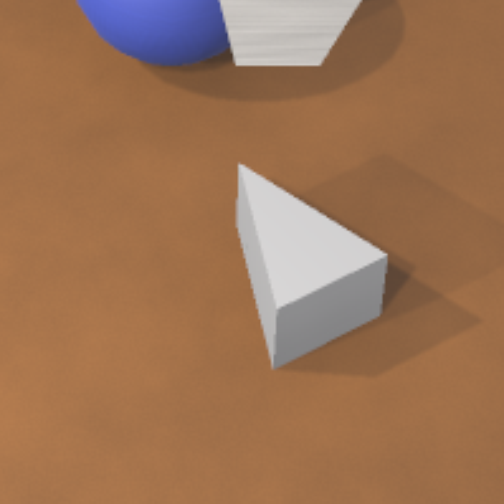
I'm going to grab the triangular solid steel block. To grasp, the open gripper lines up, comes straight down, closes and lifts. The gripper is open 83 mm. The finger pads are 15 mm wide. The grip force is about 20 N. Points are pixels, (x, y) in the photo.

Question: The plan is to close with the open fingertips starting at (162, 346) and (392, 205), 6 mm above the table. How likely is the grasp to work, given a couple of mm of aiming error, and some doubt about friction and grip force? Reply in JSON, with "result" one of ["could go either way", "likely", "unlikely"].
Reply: {"result": "could go either way"}
